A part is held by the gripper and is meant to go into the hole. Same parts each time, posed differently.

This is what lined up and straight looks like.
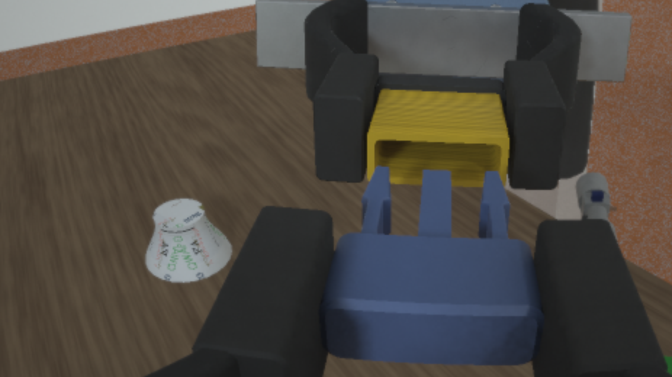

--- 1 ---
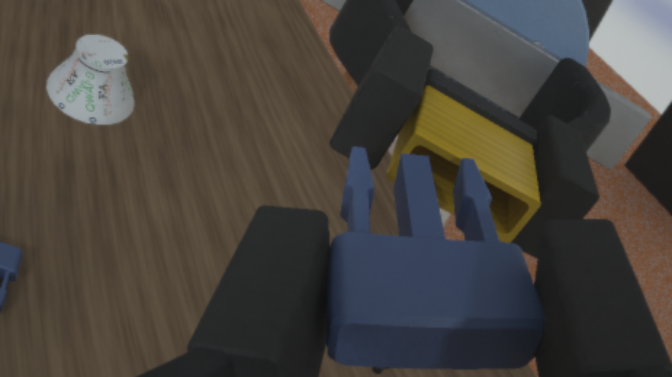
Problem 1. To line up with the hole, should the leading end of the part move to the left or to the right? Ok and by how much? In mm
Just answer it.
10.2 mm right
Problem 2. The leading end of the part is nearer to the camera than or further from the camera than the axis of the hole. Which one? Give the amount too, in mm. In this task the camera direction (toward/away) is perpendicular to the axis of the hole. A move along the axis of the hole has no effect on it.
4.6 mm nearer
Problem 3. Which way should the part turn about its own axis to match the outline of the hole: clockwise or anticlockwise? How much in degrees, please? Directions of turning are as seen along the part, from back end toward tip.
19 degrees clockwise
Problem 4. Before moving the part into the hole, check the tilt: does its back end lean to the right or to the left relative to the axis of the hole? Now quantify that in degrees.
12 degrees right
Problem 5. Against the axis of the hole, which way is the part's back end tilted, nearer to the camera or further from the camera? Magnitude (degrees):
6 degrees further
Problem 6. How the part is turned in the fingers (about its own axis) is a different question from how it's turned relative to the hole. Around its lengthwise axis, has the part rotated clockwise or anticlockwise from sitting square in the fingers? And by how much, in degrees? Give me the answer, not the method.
10 degrees clockwise
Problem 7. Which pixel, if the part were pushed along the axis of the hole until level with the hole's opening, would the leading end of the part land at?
[412, 162]

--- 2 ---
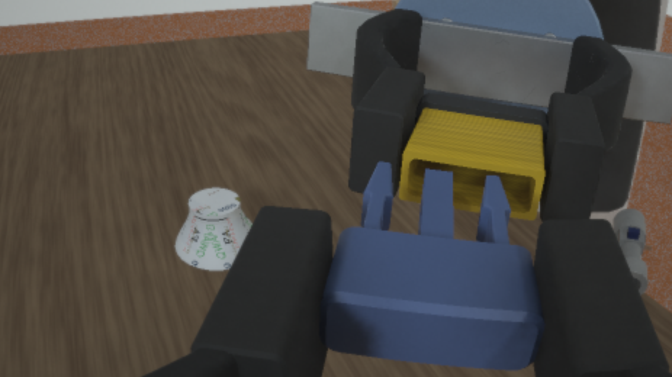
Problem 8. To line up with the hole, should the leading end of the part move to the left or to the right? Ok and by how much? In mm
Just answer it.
6.2 mm right
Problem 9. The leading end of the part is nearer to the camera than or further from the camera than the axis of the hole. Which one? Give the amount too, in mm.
2.9 mm nearer
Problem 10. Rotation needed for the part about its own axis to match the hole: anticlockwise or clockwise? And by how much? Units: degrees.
1 degree anticlockwise
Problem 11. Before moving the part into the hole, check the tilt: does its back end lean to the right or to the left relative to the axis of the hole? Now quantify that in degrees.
7 degrees right
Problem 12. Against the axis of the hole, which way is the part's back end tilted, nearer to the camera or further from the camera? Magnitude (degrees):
0 degrees
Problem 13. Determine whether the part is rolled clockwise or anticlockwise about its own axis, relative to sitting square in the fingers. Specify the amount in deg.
5 degrees clockwise
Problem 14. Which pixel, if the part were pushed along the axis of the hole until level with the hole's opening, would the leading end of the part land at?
[442, 166]

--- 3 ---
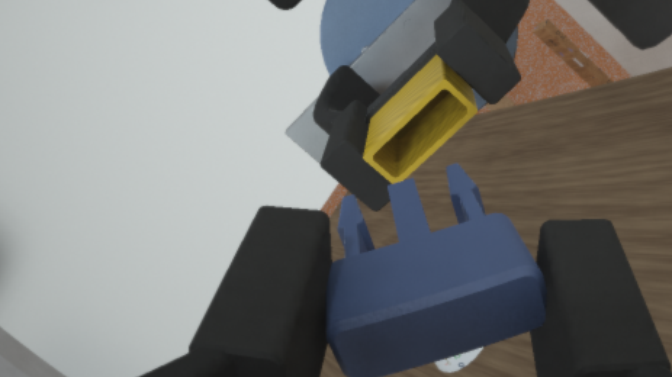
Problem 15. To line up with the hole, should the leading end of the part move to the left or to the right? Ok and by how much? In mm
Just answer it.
2.5 mm right
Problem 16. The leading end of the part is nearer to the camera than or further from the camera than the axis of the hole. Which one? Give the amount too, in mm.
1.6 mm nearer
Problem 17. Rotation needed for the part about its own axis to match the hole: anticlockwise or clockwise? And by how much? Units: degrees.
30 degrees anticlockwise
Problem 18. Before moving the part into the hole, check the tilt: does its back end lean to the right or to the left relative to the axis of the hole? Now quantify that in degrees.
7 degrees right
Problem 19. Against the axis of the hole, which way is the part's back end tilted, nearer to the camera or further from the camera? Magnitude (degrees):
4 degrees nearer
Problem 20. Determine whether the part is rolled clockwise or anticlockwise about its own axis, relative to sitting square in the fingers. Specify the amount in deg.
17 degrees anticlockwise
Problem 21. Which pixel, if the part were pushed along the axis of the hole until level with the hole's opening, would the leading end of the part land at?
[408, 128]

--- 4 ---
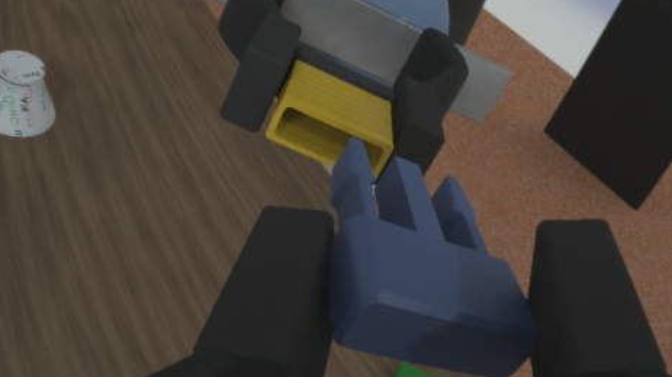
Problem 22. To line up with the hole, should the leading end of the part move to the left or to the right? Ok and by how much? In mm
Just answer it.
13.8 mm left
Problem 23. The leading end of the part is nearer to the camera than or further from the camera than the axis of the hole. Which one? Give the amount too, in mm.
10.5 mm nearer
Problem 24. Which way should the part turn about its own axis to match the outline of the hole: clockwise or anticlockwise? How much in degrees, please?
2 degrees anticlockwise
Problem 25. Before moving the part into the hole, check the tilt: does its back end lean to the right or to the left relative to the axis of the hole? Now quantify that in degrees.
7 degrees right
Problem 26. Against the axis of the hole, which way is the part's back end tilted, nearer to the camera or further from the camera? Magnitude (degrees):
3 degrees further
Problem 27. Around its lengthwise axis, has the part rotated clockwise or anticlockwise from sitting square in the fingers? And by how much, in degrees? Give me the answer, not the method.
29 degrees clockwise
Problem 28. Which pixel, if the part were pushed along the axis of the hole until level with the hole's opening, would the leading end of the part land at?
[391, 104]

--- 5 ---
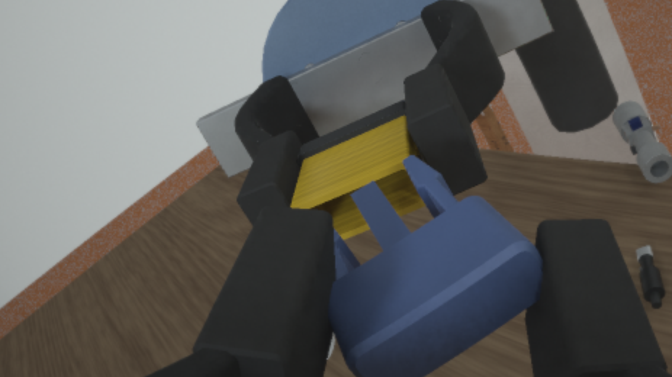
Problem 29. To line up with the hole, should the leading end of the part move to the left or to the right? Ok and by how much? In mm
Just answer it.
2.3 mm left
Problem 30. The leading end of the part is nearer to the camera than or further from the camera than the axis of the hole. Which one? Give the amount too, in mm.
8.3 mm nearer
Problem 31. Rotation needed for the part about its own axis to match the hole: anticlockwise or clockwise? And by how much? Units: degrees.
2 degrees clockwise
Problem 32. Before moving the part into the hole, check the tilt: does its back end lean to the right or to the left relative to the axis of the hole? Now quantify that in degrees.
16 degrees right
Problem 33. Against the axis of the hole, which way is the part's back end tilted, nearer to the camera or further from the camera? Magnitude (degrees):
6 degrees nearer
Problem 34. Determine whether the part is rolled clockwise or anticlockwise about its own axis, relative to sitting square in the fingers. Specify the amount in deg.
30 degrees anticlockwise
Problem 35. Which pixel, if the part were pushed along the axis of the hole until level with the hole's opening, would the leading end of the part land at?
[373, 172]

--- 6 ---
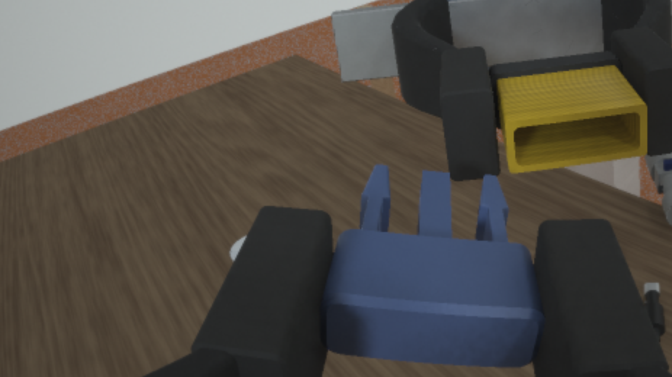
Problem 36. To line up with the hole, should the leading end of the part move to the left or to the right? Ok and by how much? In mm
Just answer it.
28.4 mm right
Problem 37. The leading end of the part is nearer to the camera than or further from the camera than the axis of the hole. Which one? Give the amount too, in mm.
0.2 mm further
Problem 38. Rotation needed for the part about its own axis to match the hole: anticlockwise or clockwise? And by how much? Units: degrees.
13 degrees anticlockwise
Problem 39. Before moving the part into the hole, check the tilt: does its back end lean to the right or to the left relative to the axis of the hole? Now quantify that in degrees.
1 degree right
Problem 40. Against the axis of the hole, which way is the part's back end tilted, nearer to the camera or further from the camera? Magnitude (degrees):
0 degrees
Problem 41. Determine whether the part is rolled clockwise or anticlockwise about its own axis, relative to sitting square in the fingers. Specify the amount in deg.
4 degrees clockwise
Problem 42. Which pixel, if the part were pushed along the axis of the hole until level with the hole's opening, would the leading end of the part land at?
[435, 168]

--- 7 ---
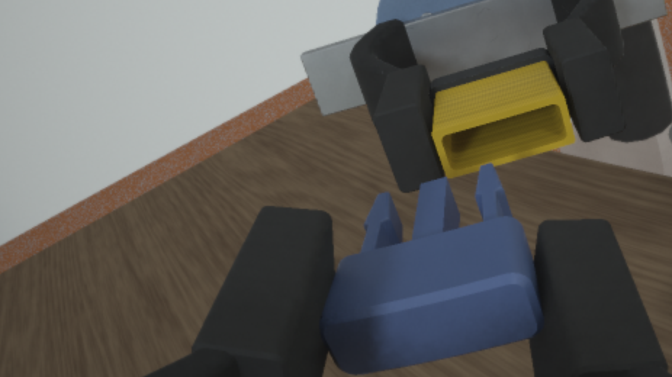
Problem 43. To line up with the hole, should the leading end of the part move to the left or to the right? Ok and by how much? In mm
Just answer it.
13.1 mm right
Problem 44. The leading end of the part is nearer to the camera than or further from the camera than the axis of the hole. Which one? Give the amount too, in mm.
4.2 mm further
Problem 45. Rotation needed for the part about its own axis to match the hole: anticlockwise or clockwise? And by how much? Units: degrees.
1 degree clockwise
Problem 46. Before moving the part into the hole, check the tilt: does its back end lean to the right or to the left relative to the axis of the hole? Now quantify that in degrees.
1 degree left
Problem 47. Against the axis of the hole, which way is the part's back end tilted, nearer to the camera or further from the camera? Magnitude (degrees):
3 degrees nearer
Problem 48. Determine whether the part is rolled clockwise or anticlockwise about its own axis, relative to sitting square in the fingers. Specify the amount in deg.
20 degrees anticlockwise
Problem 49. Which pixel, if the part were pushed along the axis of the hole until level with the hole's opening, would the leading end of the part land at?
[442, 160]
